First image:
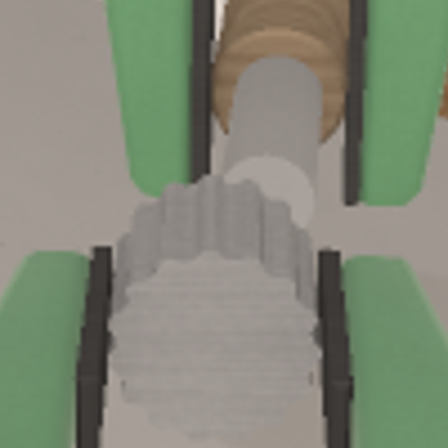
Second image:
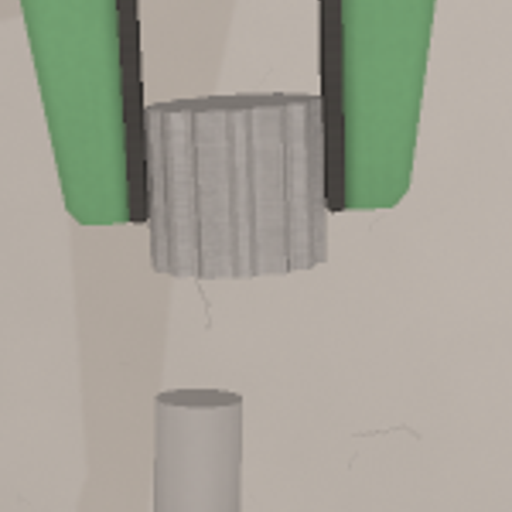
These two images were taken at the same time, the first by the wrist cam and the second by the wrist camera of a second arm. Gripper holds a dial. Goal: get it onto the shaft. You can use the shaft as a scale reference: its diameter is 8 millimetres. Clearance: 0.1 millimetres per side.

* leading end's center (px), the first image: [214, 266]
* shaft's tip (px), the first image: [265, 199]
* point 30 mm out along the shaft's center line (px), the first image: [243, 382]
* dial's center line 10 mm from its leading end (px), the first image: [213, 324]
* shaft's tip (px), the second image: [199, 397]
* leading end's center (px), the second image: [239, 262]
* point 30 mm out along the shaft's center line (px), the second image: [205, 55]
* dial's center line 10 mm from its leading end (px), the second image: [234, 147]
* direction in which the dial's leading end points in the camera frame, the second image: [0.07, 0.94, 0.33]
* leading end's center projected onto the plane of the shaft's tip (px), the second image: [235, 398]
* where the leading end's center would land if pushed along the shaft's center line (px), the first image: [225, 198]

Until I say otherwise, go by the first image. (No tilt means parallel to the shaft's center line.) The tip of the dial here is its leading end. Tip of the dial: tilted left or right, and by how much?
Left by 4°

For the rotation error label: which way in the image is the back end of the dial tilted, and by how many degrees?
Right, 4°

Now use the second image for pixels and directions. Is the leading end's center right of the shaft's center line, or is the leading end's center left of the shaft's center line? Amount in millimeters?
right, 3.3 mm

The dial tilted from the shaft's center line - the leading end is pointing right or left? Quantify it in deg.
right, 4°
